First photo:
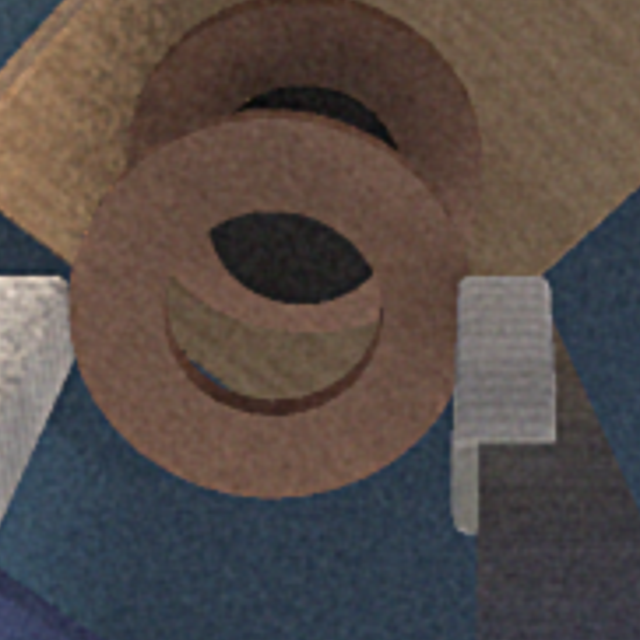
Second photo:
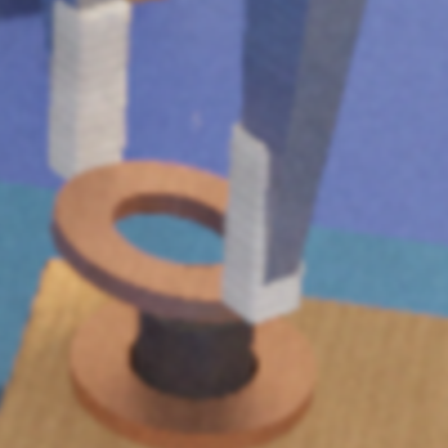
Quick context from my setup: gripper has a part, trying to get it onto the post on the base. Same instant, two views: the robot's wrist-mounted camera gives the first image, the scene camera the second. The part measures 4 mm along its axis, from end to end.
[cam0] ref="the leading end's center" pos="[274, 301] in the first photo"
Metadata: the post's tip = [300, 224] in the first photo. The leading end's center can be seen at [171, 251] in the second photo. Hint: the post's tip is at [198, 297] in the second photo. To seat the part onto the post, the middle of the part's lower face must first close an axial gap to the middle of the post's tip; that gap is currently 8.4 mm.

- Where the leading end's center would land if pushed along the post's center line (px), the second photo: [167, 298]
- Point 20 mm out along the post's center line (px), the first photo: [288, 323]
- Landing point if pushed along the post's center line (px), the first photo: [279, 261]
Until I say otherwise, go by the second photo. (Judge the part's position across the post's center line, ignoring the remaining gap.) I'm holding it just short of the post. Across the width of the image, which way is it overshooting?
To the left.
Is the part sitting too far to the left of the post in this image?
Yes
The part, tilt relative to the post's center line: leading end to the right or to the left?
Left
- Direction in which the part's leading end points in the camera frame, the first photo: [-0.10, -0.33, 0.94]
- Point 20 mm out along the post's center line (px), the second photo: [207, 186]
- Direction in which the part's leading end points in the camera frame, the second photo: [-0.12, 0.84, 0.52]
